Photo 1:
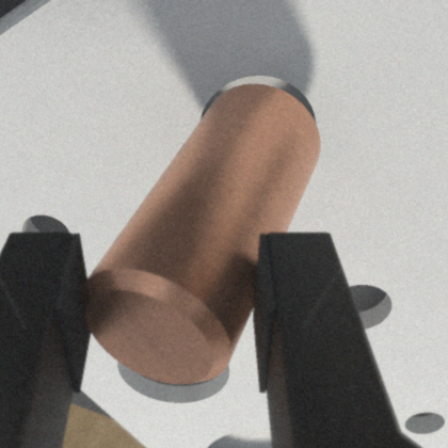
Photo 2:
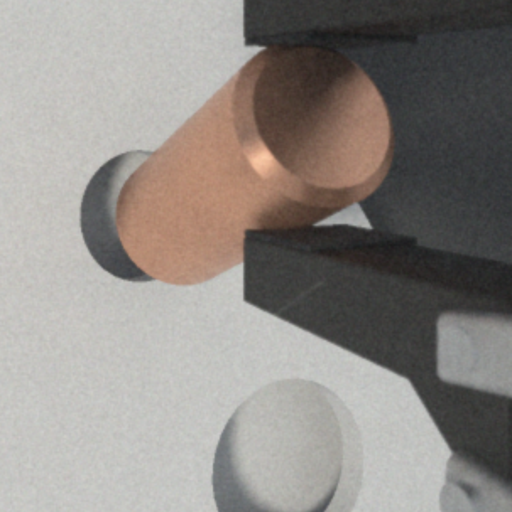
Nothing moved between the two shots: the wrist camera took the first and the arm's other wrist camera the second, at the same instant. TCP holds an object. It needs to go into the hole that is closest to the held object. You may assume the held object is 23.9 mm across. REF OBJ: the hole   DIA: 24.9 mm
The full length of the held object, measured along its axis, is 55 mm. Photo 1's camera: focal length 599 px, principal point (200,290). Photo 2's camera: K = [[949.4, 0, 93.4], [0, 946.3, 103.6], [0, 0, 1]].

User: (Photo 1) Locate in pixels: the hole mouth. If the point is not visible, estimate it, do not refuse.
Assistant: (257,132)
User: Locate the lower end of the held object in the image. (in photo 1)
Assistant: (264,135)
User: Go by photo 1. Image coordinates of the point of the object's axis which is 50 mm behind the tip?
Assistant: (162,313)
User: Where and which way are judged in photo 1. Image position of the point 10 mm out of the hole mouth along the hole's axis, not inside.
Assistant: (256,157)
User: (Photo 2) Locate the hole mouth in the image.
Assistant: (141,215)
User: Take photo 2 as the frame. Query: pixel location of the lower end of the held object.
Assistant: (174,223)
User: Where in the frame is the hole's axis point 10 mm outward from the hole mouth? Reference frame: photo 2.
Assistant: (164,217)
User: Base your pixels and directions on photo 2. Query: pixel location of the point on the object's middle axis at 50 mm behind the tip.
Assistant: (303,129)
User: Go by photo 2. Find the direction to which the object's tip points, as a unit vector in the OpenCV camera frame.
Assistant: [-0.27, 0.37, 0.89]
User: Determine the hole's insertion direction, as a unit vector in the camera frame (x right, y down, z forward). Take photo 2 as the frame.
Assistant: [-0.36, 0.07, 0.93]
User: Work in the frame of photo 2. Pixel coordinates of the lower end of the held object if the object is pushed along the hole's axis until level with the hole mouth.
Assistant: (157,221)
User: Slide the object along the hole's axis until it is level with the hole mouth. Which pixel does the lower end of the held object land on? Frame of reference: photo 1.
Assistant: (263,118)
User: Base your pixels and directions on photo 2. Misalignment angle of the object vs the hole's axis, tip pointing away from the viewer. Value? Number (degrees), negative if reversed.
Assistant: 6.4
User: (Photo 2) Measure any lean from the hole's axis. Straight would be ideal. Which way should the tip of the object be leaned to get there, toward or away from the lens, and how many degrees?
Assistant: Toward the lens, 6.4°
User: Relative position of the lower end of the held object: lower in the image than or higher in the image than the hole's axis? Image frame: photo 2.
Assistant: lower
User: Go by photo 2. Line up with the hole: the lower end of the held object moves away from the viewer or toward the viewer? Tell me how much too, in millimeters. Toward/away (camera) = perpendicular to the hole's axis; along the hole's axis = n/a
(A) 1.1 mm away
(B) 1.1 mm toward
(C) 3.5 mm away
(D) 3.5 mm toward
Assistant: D
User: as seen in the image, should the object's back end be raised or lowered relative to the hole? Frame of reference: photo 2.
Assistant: it should be lowered.
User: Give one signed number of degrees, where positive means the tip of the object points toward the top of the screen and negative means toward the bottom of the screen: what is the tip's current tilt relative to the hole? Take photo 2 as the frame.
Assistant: -16.7
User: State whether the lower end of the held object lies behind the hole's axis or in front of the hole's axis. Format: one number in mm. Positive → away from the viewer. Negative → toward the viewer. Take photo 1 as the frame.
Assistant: -3.3
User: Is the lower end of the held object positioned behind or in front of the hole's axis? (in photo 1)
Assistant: in front
